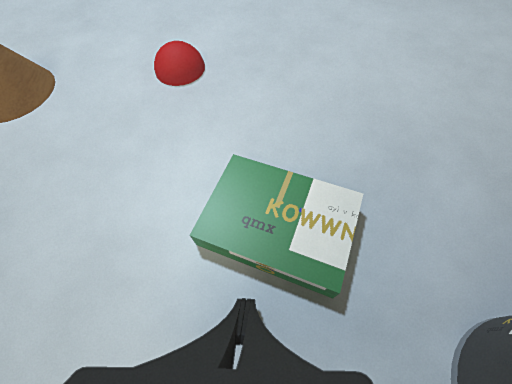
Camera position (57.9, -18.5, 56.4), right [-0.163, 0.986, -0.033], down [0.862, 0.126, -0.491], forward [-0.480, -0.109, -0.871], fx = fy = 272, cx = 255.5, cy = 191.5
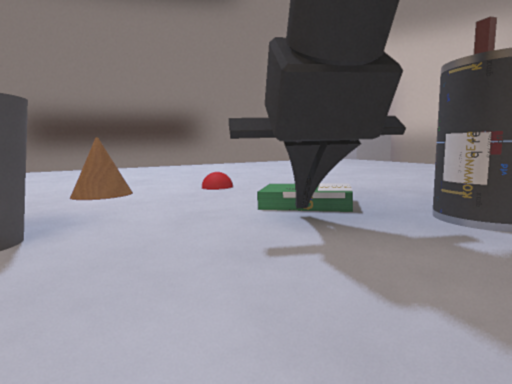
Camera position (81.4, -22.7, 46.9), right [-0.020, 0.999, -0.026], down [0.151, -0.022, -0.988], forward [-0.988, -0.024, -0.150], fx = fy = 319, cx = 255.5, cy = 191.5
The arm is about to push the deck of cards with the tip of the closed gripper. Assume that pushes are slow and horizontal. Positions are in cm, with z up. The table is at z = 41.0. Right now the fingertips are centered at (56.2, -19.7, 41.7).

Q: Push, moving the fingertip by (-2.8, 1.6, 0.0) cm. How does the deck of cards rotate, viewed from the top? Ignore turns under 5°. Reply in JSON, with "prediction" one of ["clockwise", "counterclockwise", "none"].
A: {"prediction": "counterclockwise"}

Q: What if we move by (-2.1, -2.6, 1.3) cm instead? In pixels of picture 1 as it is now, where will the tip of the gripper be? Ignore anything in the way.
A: (202, 247)

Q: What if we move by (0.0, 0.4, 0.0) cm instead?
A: (253, 303)

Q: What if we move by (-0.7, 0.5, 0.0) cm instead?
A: (257, 290)

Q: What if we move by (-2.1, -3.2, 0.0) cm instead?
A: (196, 252)

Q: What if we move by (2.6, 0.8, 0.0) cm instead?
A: (254, 365)
